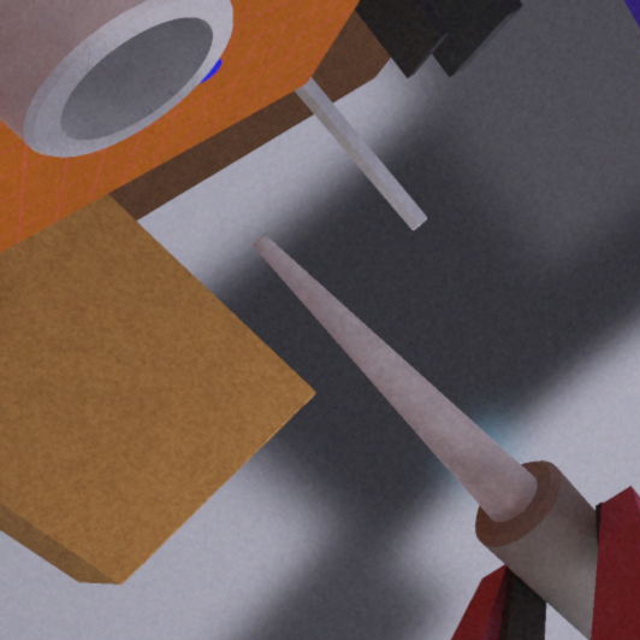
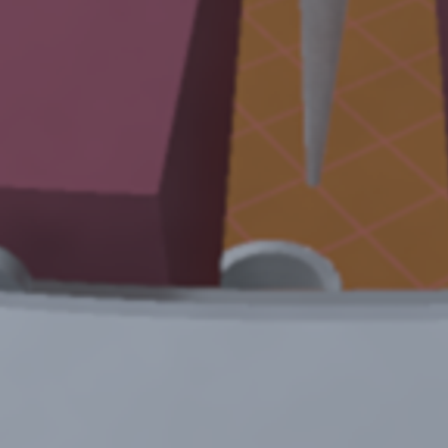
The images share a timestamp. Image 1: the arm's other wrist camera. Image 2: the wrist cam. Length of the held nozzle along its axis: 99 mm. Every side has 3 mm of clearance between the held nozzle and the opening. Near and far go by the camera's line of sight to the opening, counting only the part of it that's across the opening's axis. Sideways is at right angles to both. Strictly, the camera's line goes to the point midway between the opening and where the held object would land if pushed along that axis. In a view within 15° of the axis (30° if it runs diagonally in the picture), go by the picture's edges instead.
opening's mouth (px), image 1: [141, 81]
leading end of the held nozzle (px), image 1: [258, 239]
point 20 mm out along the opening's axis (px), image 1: [327, 278]
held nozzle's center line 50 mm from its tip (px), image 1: [538, 524]
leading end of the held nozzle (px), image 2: [313, 183]
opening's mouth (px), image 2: [269, 289]
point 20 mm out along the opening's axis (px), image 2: [263, 180]
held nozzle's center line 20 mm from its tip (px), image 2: [321, 50]
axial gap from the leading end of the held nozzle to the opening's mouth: 13.0 mm
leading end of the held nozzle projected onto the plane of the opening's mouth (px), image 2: [314, 251]
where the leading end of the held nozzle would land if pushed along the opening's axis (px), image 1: [148, 125]

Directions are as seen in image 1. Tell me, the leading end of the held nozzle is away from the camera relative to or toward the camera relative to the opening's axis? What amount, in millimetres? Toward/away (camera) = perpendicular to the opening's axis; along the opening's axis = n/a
away, 9.1 mm

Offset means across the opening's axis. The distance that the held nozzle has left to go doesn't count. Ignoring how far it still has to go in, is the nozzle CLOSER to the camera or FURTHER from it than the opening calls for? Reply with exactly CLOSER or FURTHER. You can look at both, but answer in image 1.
FURTHER

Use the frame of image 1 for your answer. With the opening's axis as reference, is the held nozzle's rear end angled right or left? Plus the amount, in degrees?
0°

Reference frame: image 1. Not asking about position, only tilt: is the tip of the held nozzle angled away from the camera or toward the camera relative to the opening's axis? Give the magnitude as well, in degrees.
toward, 9°

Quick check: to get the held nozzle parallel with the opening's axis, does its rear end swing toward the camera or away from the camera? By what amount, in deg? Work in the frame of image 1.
toward, 9°

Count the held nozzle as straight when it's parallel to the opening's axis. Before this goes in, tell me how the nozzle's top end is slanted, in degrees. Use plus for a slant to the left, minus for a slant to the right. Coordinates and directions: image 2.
-4°
